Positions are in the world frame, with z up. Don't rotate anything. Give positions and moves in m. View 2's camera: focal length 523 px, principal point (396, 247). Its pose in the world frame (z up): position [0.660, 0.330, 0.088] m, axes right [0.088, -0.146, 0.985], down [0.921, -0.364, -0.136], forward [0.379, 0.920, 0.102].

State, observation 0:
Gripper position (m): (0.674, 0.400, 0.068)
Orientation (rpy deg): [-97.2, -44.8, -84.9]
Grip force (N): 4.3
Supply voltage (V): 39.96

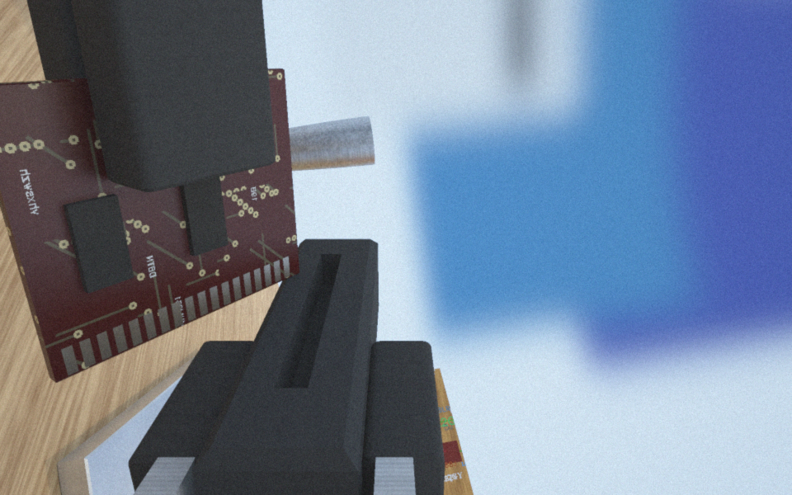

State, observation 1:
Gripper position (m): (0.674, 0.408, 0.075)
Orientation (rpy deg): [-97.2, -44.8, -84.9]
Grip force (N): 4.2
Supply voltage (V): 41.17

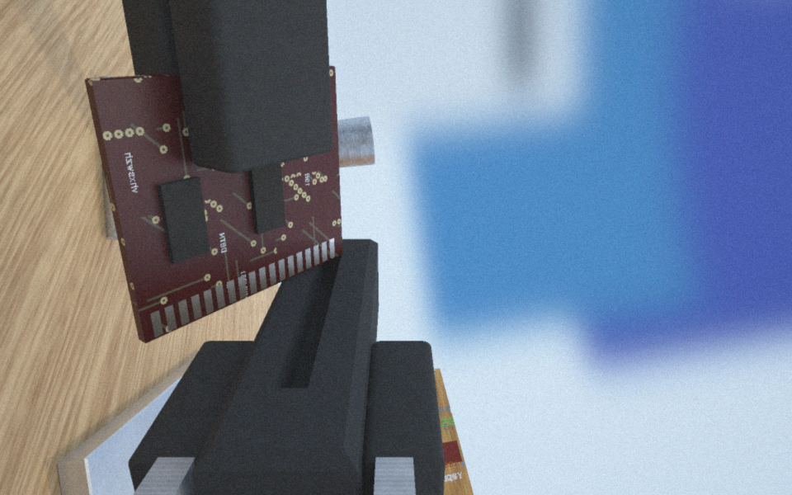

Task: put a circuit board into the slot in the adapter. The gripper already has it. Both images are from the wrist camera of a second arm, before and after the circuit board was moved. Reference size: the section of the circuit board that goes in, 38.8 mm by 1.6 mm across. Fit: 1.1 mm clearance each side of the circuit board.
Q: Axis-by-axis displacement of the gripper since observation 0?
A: (0.000, 0.008, 0.007)

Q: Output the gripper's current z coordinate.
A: 0.075
